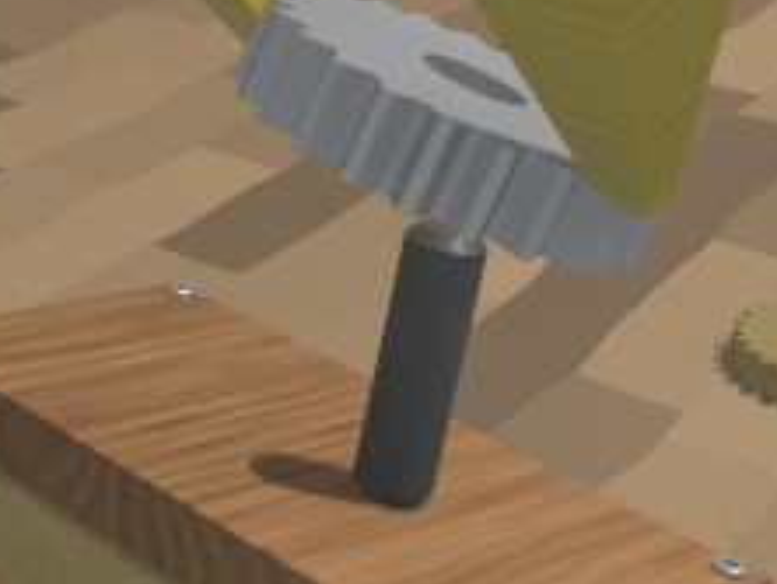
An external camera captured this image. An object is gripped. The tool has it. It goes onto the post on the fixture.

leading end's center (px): (435,162)
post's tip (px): (449,228)
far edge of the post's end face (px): (450,220)
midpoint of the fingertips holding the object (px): (465,145)
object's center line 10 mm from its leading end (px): (466,96)
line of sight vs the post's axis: 74 degrees
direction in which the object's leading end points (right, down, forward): [-0.38, 0.89, 0.24]
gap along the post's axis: 24 mm
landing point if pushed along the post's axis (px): (398,328)

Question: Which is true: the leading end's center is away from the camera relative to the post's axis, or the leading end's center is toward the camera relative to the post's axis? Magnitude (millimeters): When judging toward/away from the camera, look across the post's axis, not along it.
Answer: 55 mm toward

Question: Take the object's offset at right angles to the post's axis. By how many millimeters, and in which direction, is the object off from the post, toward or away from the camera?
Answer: 55 mm toward the camera

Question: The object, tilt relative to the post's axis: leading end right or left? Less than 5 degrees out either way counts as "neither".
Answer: left

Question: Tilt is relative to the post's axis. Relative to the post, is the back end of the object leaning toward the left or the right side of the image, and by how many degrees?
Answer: Toward the right side, 12 degrees
